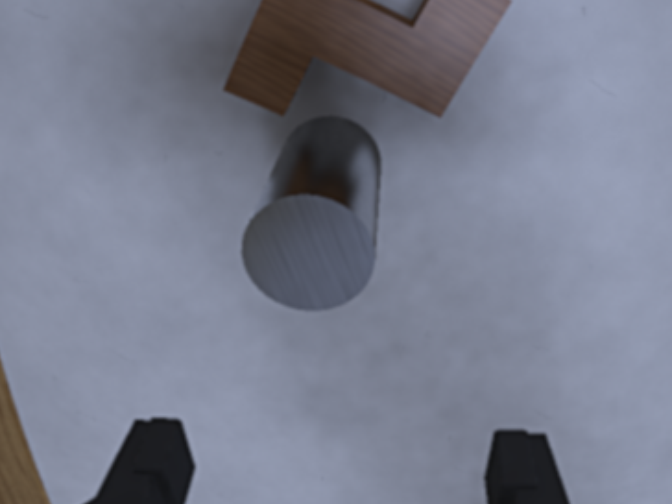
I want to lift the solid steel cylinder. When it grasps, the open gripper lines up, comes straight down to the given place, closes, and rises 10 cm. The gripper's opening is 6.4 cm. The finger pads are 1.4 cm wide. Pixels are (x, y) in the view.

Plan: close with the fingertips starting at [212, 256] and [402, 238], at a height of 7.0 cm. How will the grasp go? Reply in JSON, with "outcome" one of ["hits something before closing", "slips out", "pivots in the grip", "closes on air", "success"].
{"outcome": "success"}
